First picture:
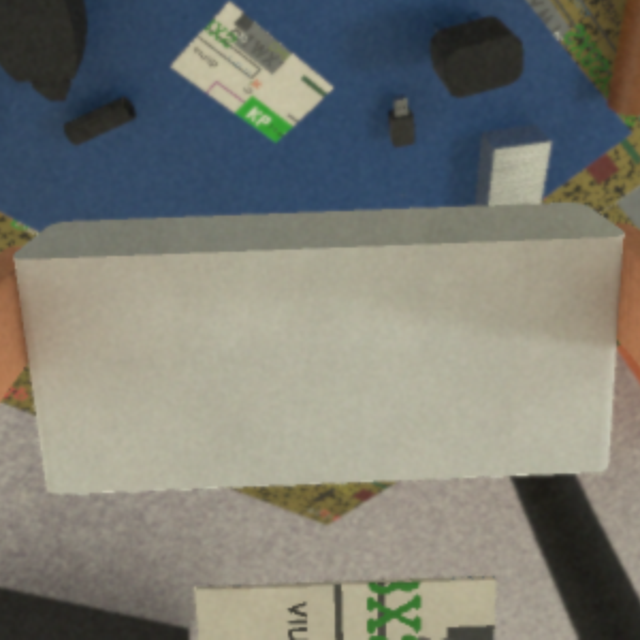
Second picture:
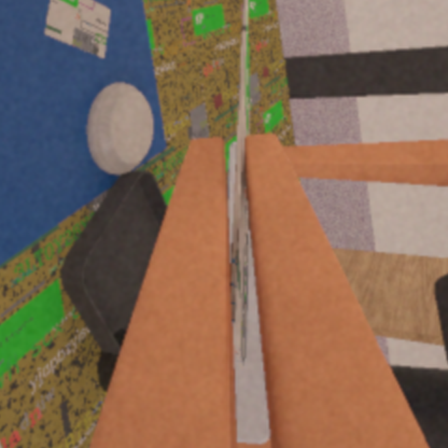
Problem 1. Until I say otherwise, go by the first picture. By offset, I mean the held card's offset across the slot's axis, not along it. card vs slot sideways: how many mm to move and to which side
3.8 mm, left
